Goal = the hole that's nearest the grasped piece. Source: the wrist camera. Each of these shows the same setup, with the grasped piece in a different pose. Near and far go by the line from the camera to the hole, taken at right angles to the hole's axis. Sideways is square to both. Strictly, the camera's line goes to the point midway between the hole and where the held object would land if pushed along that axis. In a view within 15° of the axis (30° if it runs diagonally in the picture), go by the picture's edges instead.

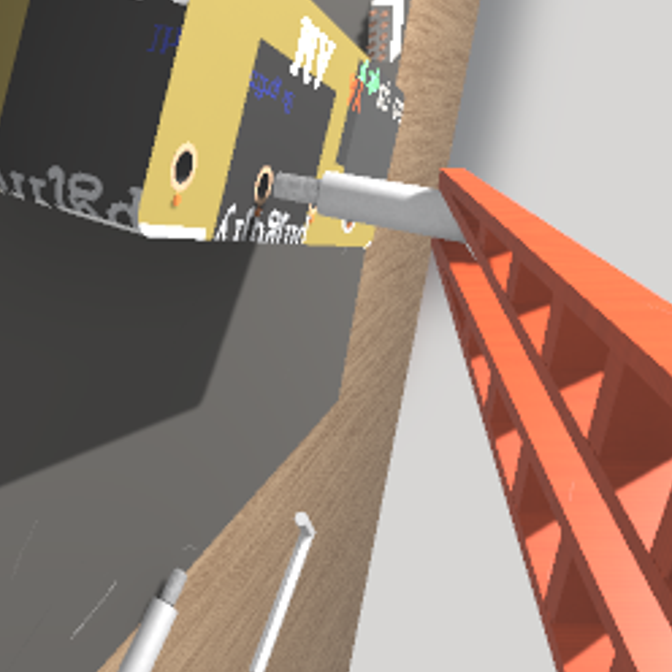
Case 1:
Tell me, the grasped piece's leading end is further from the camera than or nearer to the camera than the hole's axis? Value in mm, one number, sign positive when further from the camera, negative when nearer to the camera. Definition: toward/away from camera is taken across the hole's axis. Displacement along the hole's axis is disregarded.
2
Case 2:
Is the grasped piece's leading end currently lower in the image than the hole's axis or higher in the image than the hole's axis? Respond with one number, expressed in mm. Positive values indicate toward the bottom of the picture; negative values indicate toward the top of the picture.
-1
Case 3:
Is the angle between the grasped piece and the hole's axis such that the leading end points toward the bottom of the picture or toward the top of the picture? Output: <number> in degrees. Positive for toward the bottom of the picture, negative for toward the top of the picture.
3
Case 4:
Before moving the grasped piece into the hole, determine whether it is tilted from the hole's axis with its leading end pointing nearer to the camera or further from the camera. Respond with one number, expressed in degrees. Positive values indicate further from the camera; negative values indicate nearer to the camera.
-7
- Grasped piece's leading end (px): (273, 184)
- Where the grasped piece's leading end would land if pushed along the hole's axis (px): (267, 182)

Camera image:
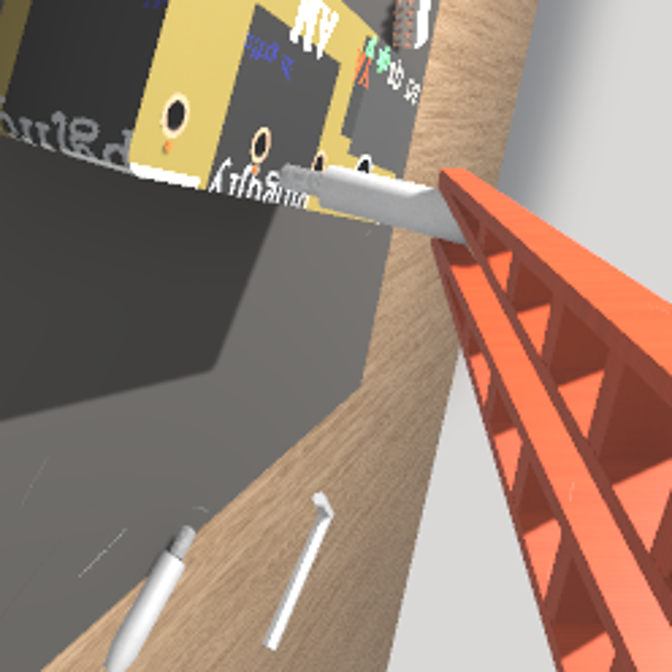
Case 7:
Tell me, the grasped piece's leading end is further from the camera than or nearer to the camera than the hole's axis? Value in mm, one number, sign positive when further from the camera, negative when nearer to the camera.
0
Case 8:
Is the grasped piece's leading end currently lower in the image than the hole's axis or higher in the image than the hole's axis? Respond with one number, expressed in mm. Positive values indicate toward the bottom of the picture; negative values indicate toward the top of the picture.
5
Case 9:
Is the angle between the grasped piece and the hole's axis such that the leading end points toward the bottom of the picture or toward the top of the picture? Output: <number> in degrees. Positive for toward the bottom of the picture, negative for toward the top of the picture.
1
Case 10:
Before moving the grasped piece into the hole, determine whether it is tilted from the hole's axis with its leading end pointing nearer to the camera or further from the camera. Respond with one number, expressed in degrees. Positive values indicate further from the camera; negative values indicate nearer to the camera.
-2
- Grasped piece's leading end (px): (281, 175)
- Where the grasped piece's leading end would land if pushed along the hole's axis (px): (254, 168)

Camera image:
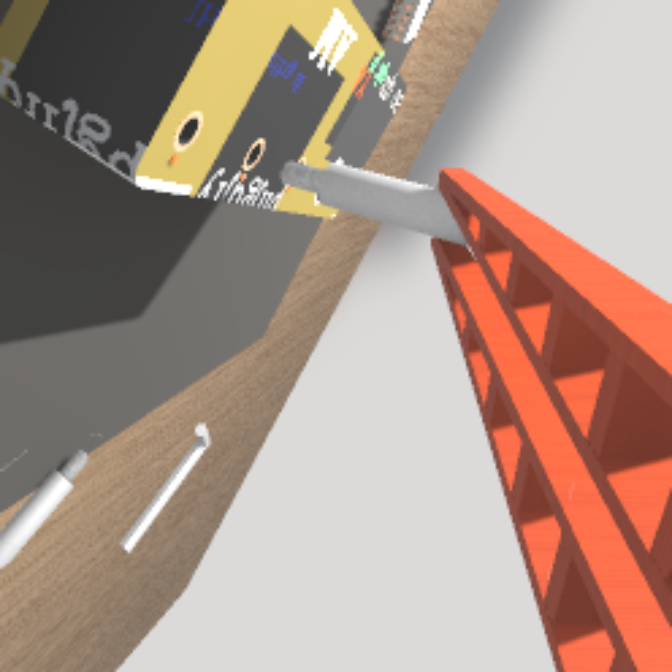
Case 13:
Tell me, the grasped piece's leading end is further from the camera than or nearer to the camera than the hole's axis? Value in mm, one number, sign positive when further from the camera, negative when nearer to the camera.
1
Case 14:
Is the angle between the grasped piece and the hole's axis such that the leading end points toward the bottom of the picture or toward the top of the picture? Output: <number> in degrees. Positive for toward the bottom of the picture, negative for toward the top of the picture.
14
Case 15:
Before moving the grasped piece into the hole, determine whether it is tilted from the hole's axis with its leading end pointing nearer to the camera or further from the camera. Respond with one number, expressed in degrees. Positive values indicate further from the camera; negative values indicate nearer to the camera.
9
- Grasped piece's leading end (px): (284, 172)
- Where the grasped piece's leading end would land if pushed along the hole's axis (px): (255, 155)

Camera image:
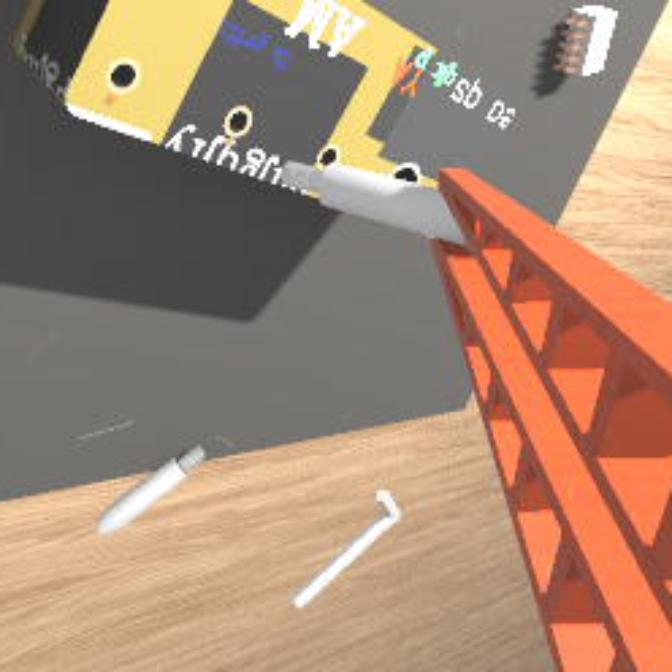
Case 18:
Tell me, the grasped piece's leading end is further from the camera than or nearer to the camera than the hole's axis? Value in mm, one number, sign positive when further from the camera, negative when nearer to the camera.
-3
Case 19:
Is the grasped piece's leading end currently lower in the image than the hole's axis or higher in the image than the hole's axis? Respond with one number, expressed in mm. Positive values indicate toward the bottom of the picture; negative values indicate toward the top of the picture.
3
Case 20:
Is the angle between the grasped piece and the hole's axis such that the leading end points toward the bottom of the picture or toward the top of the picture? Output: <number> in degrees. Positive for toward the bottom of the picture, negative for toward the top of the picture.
20
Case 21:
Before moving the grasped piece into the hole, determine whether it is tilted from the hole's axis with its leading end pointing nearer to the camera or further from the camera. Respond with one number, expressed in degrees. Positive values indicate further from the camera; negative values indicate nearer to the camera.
-17
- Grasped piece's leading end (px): (284, 172)
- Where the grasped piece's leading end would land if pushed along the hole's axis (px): (224, 126)

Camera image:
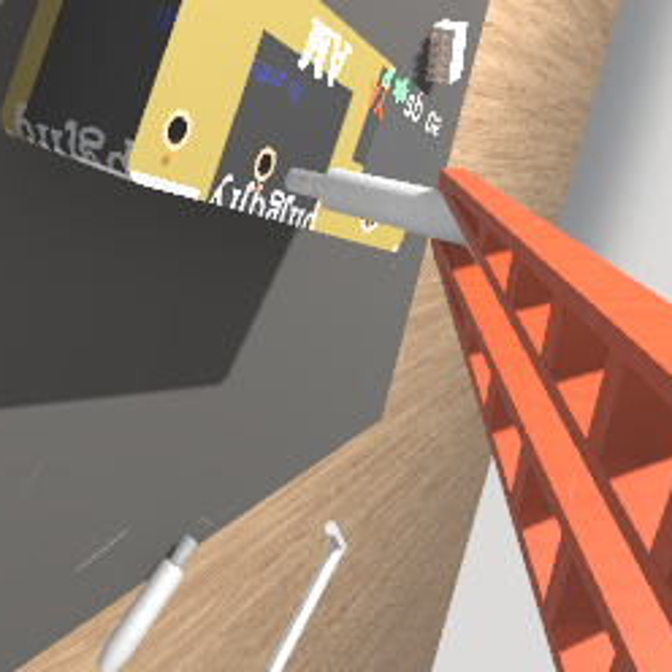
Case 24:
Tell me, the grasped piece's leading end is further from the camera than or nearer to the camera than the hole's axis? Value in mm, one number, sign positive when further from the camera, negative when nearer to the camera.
-4
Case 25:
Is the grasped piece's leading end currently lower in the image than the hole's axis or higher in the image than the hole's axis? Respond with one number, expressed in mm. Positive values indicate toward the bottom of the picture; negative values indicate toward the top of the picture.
1
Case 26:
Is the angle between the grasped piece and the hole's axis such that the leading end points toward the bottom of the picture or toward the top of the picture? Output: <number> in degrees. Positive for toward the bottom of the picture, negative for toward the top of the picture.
4
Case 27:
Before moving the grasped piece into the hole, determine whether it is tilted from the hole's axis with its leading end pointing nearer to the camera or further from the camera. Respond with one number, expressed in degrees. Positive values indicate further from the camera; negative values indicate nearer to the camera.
1
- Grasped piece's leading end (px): (289, 178)
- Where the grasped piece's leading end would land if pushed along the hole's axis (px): (255, 168)

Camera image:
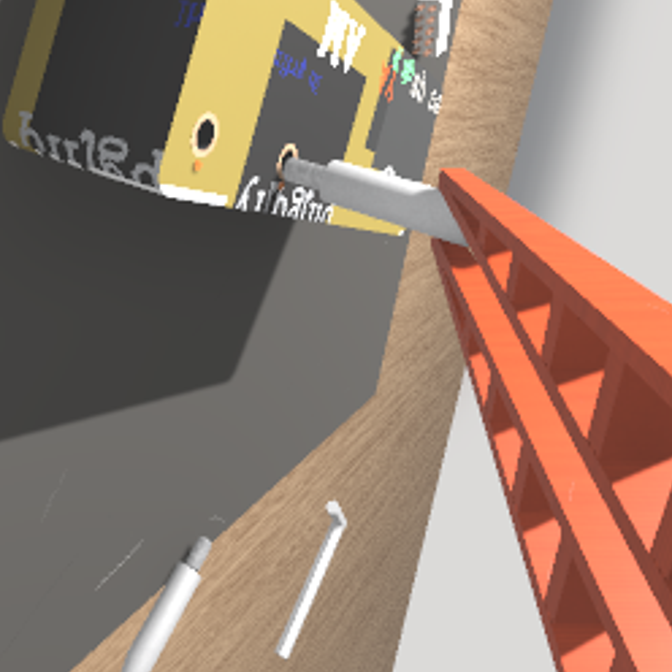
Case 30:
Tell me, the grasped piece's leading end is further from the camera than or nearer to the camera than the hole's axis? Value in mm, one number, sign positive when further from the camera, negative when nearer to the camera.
0
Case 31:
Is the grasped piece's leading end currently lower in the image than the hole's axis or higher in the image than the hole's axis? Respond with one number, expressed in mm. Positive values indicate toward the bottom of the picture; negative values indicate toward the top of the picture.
1
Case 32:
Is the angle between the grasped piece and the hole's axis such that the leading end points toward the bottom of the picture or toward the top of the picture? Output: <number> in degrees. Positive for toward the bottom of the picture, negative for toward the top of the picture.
-1
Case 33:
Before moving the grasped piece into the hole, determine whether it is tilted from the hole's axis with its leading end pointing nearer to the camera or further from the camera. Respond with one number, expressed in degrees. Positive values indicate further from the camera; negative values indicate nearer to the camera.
1
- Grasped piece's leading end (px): (286, 168)
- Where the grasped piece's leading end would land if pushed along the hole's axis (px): (285, 167)

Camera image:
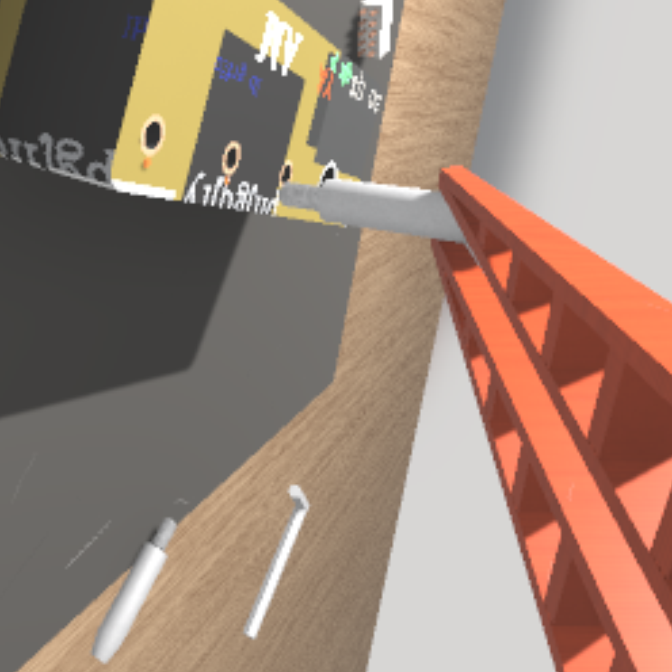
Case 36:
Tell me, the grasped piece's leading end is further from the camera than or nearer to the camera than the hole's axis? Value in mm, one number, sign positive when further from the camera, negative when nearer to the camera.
-7
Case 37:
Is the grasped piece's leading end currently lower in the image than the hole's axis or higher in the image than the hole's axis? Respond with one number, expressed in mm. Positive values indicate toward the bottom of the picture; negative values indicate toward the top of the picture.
5
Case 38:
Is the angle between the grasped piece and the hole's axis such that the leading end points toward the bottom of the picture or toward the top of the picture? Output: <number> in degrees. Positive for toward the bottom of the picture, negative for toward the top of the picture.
6
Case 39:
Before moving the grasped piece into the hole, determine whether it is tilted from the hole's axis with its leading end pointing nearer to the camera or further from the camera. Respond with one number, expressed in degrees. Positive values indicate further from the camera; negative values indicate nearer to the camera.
4
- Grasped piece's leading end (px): (282, 193)
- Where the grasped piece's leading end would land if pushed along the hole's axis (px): (212, 175)

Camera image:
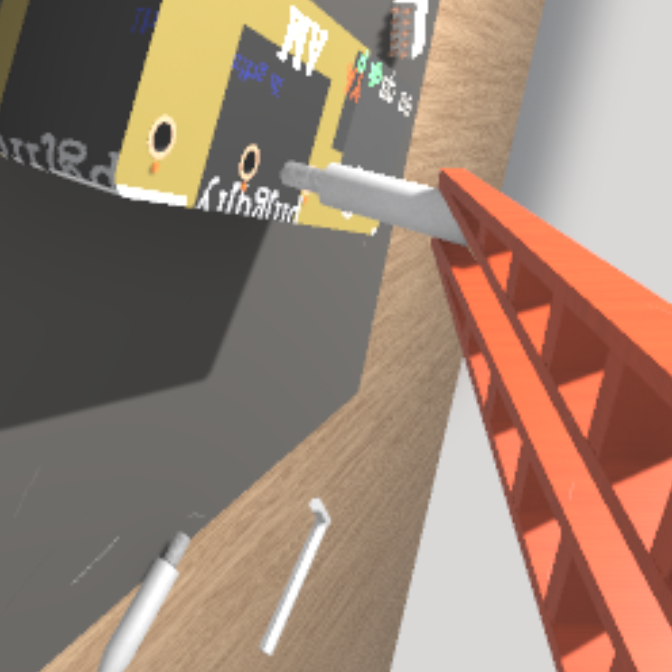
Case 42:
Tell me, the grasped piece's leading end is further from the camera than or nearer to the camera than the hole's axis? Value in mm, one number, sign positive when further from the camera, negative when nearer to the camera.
0
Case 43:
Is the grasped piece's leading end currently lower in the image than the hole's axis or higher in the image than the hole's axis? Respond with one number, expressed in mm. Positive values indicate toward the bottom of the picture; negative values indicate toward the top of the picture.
0
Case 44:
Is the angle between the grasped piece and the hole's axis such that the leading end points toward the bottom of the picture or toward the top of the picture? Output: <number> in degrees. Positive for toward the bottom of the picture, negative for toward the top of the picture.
0
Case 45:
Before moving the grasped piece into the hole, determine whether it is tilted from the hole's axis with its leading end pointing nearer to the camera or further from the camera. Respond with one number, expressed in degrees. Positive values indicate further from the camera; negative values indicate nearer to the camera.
0
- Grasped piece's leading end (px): (284, 172)
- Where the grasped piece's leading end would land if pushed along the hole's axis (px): (249, 162)
